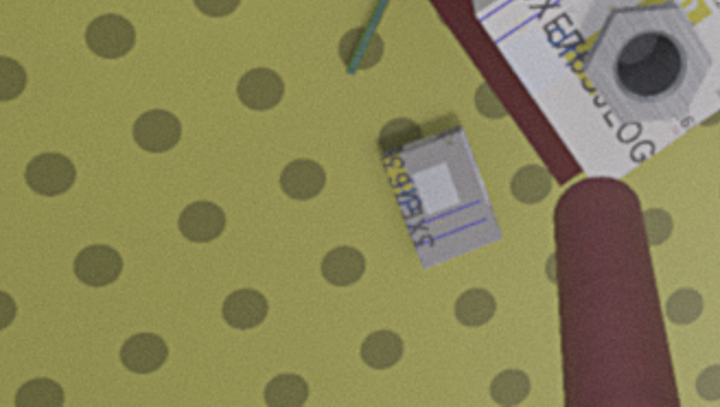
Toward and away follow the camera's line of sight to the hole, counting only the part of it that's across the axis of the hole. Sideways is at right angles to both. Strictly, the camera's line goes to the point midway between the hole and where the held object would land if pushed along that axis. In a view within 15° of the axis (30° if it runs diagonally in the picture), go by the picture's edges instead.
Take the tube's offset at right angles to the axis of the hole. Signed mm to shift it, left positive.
-22.0 mm

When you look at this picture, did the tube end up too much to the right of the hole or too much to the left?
left

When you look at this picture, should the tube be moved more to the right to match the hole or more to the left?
right

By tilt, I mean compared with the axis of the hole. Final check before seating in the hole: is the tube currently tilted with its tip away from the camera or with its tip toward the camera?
It is tilted with its tip 6° toward the camera.

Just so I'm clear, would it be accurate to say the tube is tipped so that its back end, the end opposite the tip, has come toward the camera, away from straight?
No

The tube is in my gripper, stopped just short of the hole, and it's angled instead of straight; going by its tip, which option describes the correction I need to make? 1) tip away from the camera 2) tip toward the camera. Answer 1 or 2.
1

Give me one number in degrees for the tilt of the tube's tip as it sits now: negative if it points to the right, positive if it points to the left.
-8°

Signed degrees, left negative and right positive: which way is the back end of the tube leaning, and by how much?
-8°
